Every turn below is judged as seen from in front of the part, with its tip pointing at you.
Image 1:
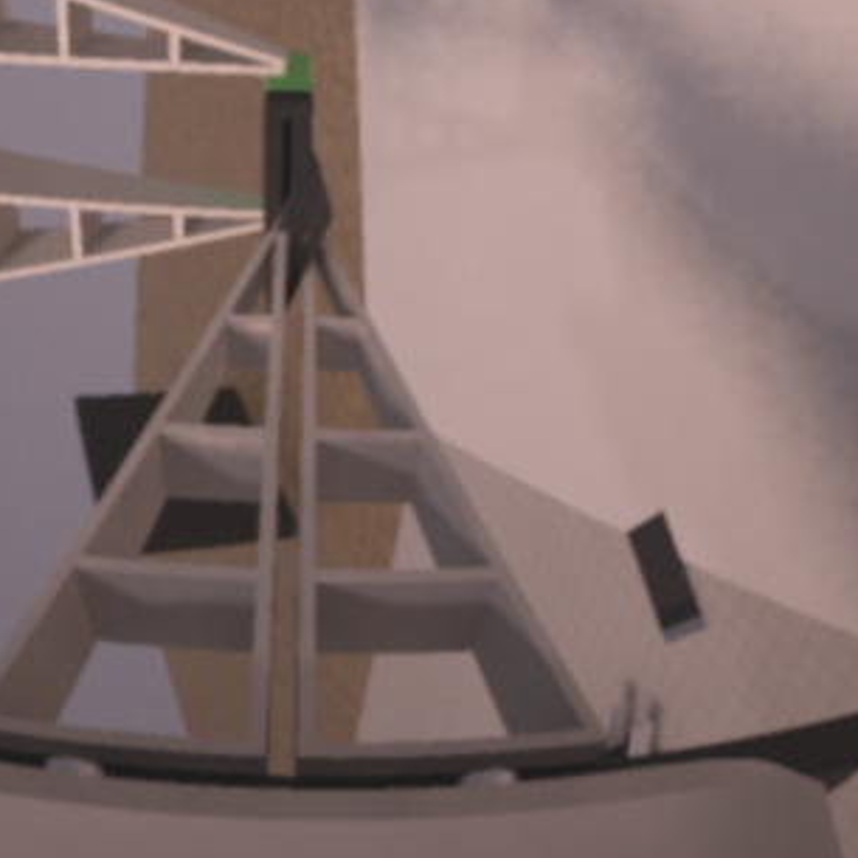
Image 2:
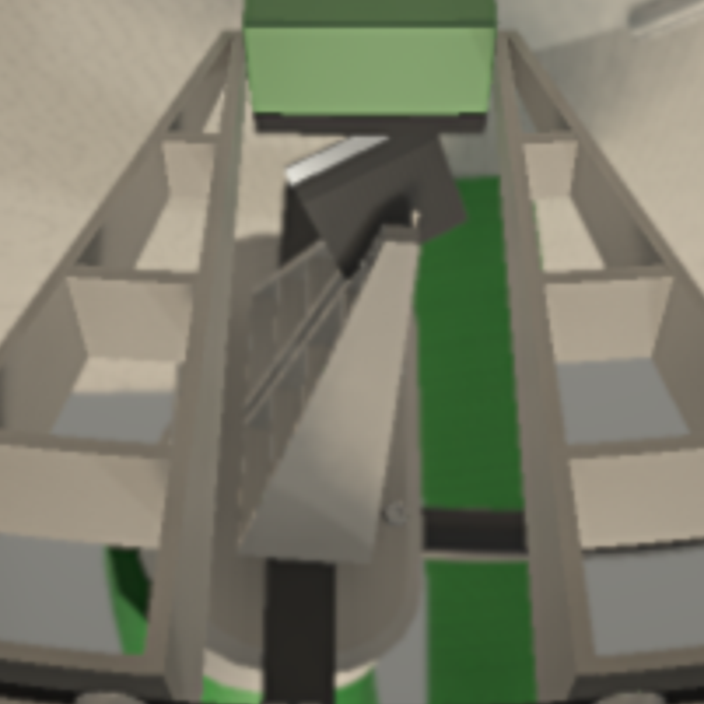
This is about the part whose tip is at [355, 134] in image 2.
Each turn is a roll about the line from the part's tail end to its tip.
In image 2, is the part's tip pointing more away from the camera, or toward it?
Toward

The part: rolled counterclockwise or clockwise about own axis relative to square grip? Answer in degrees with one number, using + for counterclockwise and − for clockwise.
+23
